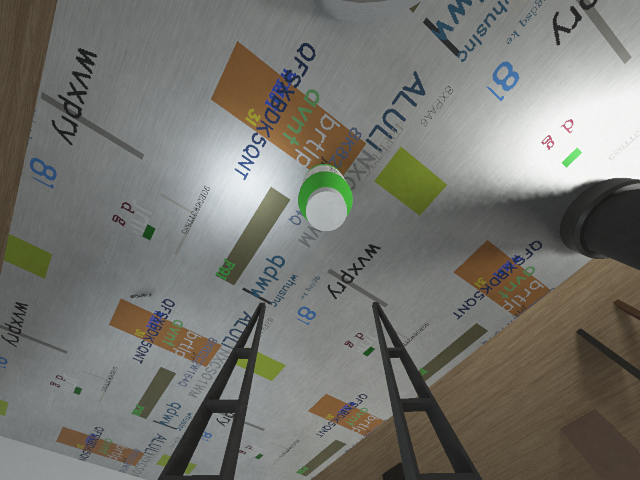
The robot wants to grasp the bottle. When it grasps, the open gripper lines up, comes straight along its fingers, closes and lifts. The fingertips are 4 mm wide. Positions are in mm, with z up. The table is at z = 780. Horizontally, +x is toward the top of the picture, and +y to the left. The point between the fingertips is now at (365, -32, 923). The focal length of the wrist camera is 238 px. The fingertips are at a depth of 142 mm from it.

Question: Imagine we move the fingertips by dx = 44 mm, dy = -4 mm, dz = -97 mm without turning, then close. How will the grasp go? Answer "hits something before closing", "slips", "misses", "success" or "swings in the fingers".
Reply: success

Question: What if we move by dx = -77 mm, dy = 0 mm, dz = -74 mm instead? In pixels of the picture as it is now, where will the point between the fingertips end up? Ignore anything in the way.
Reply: (318, 319)

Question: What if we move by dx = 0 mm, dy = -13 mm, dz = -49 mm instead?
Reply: (335, 264)

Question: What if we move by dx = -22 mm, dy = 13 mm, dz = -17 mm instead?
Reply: (300, 314)

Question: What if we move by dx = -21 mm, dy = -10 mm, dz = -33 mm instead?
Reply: (332, 299)

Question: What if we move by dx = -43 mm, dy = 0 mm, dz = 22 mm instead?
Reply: (319, 388)

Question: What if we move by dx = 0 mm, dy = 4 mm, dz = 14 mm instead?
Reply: (310, 321)

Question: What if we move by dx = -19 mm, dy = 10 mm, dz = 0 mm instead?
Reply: (302, 328)

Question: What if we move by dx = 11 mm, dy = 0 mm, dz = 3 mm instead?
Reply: (319, 293)
